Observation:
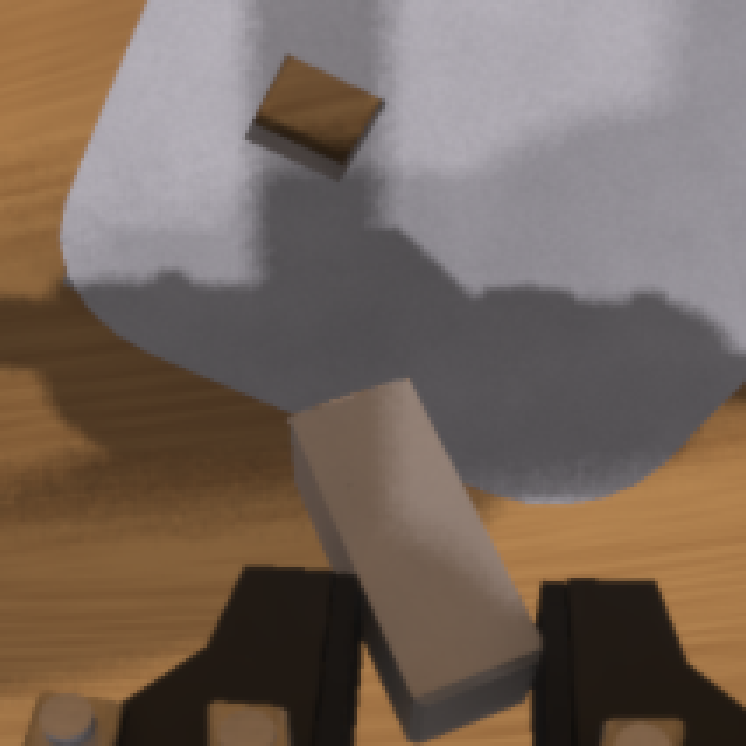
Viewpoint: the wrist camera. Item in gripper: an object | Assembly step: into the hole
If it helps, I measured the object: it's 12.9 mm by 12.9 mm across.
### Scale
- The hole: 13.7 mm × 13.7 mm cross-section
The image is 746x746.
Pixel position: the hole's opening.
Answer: (313, 120)
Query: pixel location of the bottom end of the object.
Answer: (347, 426)
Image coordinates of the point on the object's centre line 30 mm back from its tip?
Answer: (463, 674)
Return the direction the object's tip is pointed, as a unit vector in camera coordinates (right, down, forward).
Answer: [-0.39, -0.73, 0.56]
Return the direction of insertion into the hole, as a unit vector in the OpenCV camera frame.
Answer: [0.06, -0.63, 0.77]
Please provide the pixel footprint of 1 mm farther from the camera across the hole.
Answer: 6.9
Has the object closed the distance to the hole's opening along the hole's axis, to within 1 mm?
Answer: no
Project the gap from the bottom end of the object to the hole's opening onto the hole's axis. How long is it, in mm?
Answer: 38.2 mm
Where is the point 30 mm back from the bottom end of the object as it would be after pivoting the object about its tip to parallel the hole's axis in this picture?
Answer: (312, 665)
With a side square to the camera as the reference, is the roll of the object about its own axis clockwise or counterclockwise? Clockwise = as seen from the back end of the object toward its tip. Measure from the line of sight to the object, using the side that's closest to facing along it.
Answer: clockwise
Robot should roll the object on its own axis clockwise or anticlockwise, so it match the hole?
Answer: clockwise
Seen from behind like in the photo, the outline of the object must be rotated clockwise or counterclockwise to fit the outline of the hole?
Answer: clockwise
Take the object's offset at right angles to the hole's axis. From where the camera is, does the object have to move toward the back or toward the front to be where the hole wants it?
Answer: front
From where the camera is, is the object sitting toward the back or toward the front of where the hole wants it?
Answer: back
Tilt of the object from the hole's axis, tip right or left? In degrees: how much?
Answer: left, 28°
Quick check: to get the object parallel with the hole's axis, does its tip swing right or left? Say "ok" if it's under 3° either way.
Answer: right
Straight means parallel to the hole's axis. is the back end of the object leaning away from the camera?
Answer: yes
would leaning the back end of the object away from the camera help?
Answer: no
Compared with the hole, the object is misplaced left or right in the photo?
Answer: Right
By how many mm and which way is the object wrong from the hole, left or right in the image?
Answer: 10.7 mm right
